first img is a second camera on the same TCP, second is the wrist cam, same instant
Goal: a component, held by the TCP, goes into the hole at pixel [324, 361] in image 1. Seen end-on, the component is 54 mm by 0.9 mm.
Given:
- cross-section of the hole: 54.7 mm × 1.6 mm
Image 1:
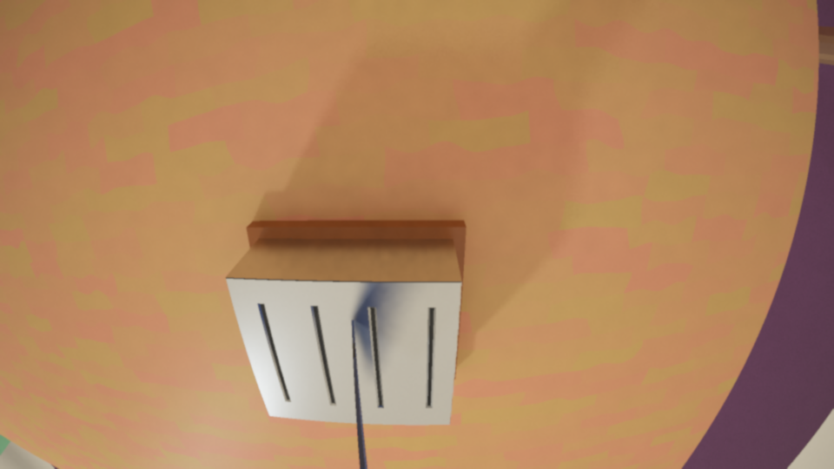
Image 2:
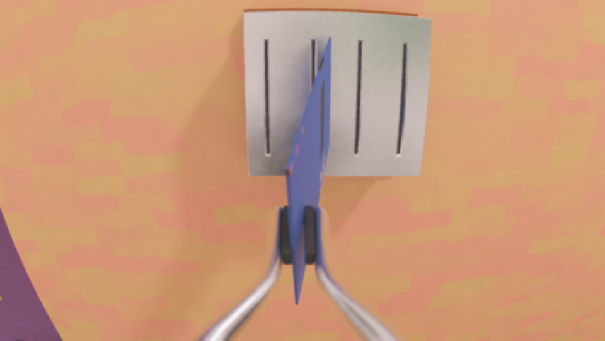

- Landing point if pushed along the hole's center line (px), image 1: (360, 368)
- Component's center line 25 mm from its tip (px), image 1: (360, 416)
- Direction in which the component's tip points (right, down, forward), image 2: [0.18, -0.62, 0.76]
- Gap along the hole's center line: 8.9 mm

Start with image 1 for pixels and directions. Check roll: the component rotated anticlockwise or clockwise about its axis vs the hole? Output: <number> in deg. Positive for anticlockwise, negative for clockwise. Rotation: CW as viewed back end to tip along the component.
0

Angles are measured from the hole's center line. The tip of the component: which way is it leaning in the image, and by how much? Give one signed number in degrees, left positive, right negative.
5°

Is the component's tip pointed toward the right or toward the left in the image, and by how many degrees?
Toward the left, 5°

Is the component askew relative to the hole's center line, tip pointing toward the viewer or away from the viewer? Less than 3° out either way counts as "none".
Away

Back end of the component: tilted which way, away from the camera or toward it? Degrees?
Toward the camera, 21°
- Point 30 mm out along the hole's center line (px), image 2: (372, 111)
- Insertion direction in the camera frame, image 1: [0.00, -0.40, 0.92]
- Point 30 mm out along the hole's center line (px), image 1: (308, 417)
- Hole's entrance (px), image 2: (359, 99)
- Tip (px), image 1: (357, 384)

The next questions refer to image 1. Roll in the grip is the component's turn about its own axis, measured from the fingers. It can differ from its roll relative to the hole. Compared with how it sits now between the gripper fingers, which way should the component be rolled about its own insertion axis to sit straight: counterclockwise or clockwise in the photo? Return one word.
clockwise

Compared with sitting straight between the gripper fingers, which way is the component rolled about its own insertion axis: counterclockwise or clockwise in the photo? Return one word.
counterclockwise

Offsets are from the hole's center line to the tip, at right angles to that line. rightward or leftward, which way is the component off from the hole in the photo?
rightward

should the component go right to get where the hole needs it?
no
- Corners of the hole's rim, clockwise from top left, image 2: (359, 42), (362, 43), (358, 153), (355, 153)
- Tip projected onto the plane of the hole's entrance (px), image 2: (327, 92)
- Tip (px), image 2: (329, 94)

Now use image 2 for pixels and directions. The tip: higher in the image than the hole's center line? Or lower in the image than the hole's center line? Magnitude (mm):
Higher, 3.2 mm

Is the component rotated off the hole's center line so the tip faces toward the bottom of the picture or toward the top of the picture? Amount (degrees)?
Up, 19°

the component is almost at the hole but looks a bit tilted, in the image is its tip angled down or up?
its tip is angled up.

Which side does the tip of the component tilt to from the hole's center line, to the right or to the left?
Right

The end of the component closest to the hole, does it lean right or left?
It leans right.
